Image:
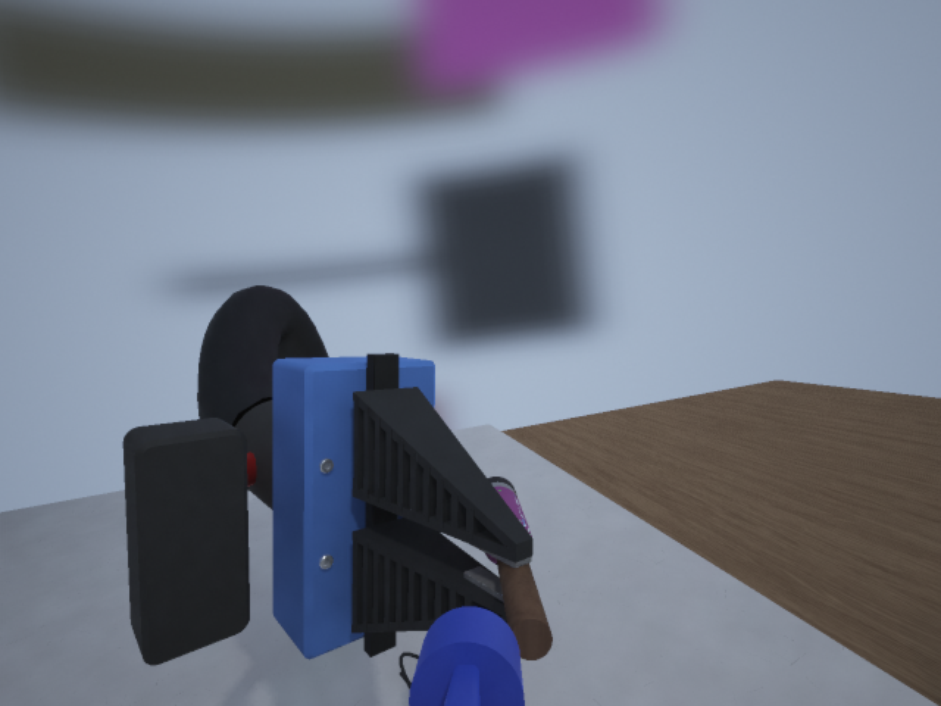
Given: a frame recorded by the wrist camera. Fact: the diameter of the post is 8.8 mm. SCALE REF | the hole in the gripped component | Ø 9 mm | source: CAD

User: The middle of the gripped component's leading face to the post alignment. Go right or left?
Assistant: Right

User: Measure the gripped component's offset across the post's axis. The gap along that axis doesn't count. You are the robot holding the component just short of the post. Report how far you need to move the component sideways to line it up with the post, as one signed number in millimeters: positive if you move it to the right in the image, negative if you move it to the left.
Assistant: +13 mm

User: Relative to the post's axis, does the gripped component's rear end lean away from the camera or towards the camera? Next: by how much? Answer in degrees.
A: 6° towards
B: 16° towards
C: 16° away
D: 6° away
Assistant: A

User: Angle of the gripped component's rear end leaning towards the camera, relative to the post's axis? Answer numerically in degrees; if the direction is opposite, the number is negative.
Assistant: 6

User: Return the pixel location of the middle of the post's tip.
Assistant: (531, 639)

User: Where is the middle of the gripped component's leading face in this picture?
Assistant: (470, 657)

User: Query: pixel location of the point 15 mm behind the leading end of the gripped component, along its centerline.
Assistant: (466, 702)

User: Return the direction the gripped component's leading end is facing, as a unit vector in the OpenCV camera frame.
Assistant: [0.05, 0.08, 1.00]

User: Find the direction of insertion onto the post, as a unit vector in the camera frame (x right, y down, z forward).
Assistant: [-0.02, -0.02, 1.00]

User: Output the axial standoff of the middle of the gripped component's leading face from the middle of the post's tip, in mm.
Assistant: 5 mm

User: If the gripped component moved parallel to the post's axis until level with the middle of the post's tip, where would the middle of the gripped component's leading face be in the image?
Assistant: (469, 641)

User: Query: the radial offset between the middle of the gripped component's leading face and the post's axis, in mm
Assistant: 13 mm
